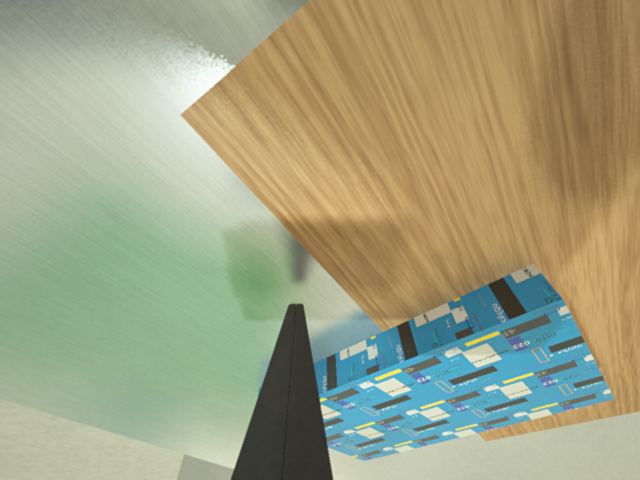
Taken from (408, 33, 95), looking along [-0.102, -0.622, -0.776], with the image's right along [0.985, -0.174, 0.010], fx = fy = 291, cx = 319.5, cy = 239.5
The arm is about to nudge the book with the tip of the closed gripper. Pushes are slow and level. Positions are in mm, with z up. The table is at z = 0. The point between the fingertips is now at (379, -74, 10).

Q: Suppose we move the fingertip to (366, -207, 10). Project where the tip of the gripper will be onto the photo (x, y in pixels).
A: (319, 420)

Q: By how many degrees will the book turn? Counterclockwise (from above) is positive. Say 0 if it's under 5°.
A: 28
